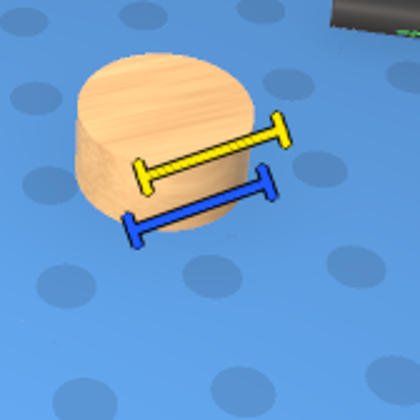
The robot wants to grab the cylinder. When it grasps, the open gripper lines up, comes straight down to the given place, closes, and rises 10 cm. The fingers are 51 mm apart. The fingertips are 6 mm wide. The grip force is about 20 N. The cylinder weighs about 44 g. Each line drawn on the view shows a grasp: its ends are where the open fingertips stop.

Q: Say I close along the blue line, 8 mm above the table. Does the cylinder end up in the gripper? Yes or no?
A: No
